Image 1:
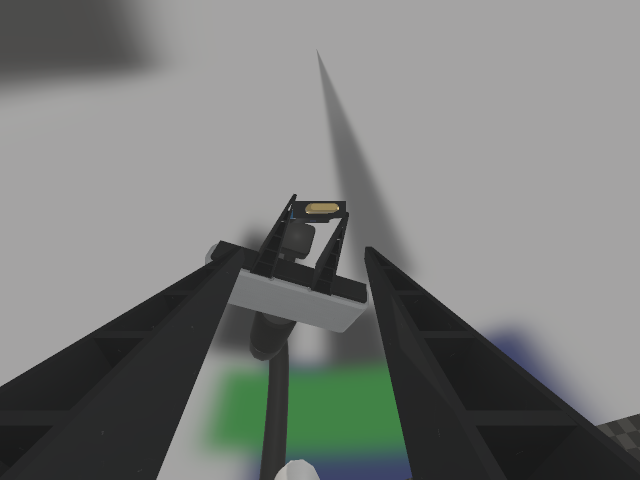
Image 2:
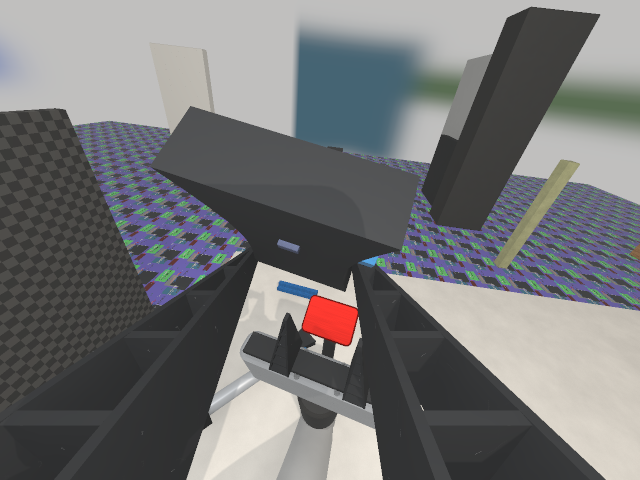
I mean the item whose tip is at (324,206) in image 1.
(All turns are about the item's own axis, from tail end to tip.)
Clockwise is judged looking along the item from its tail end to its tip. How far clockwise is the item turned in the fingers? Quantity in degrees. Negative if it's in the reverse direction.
+19.1
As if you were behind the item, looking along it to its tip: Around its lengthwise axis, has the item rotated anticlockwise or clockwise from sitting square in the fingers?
clockwise
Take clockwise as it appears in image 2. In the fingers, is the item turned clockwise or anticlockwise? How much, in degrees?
19.1 degrees clockwise
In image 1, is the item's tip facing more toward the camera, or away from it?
toward
